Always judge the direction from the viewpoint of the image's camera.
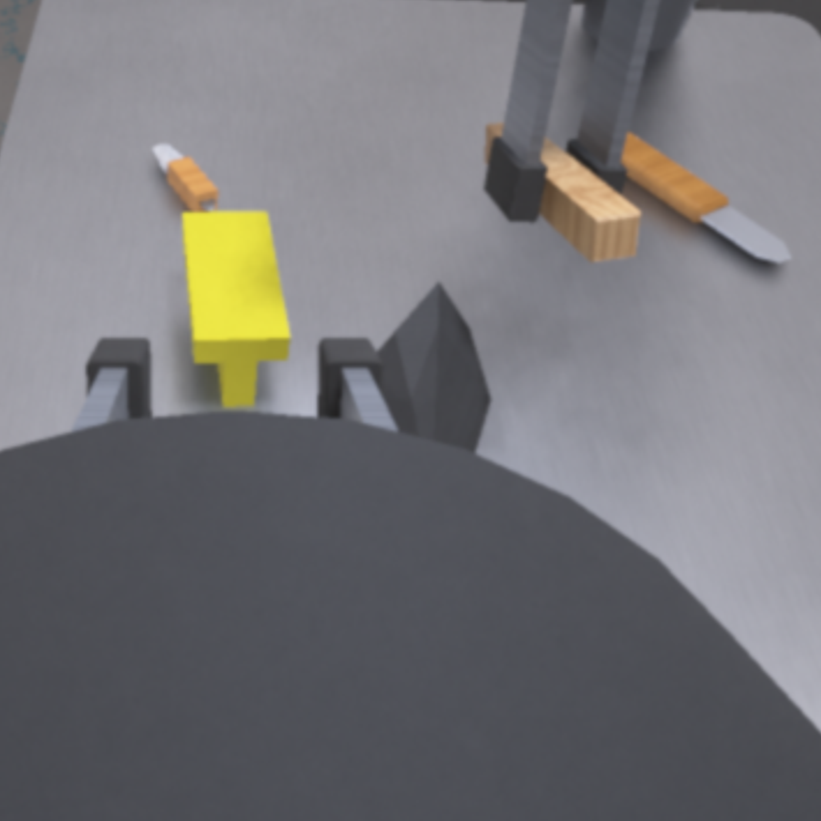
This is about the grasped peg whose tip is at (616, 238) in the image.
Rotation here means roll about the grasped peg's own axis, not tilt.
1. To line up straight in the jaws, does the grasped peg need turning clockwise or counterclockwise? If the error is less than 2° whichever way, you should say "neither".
clockwise
